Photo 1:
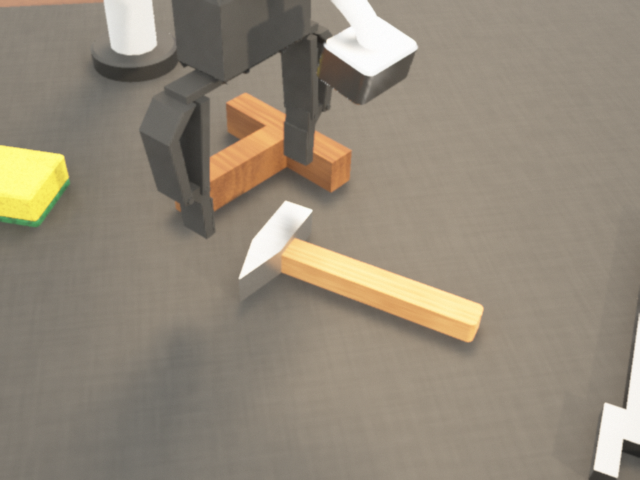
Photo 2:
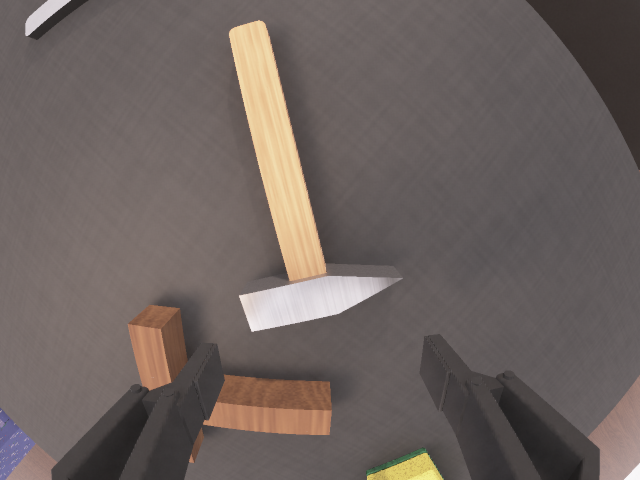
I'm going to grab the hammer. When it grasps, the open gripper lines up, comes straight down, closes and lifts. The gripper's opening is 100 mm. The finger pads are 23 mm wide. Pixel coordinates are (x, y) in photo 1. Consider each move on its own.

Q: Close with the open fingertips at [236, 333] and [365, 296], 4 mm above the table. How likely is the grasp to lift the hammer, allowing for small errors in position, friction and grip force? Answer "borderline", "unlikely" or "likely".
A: unlikely

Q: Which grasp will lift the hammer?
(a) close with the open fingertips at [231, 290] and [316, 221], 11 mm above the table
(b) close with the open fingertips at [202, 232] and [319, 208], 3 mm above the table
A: (a)

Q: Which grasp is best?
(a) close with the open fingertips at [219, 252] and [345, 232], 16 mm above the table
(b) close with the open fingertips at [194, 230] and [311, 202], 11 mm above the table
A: (a)

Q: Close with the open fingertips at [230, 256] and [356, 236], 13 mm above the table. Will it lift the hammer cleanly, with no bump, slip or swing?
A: Yes.
